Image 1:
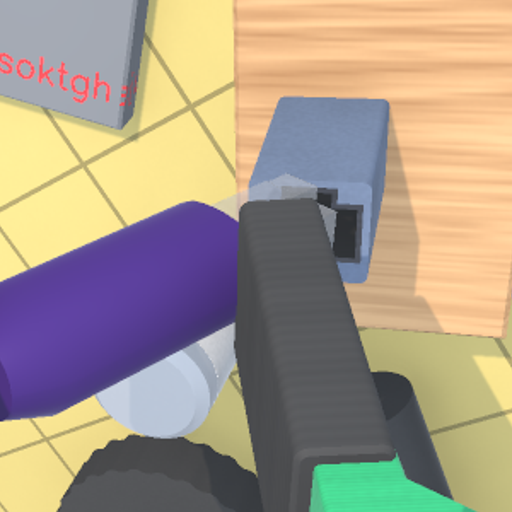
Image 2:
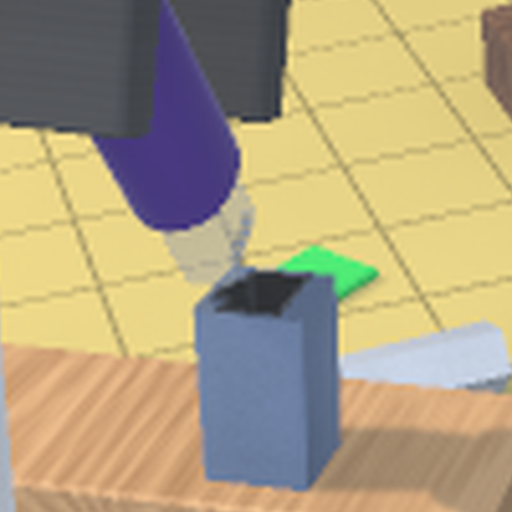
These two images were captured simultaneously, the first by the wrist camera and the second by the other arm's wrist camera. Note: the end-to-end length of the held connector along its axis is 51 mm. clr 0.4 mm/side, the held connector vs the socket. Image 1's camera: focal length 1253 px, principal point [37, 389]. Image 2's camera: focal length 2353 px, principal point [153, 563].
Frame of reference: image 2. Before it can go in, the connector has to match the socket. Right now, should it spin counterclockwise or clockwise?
counterclockwise

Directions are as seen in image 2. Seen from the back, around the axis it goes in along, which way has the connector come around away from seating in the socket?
Clockwise

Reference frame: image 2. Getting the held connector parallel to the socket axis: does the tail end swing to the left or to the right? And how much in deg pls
right, 15°

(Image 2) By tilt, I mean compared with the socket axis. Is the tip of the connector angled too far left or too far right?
Too far right

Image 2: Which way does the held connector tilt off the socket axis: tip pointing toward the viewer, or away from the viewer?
away

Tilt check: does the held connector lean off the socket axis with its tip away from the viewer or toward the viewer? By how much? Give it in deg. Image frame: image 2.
away, 30°

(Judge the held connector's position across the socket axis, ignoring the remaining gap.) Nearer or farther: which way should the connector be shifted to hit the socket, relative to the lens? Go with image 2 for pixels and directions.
Nearer
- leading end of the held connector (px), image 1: [299, 218]
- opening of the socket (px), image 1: [308, 231]
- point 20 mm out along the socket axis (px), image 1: [285, 315]
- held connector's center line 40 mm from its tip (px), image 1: [57, 334]
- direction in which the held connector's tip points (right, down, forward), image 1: [0.78, -0.39, 0.50]
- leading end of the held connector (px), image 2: [223, 249]
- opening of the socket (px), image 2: [265, 293]
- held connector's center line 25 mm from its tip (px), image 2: [161, 132]
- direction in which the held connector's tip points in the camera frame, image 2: [0.33, 0.47, 0.82]
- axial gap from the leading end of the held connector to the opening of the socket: 6 mm
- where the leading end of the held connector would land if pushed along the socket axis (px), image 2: [226, 290]
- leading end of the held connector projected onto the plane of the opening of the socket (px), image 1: [305, 195]

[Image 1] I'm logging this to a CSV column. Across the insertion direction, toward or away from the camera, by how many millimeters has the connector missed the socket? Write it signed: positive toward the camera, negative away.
5

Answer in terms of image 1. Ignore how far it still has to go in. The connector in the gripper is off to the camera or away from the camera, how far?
To the camera, 5 mm.
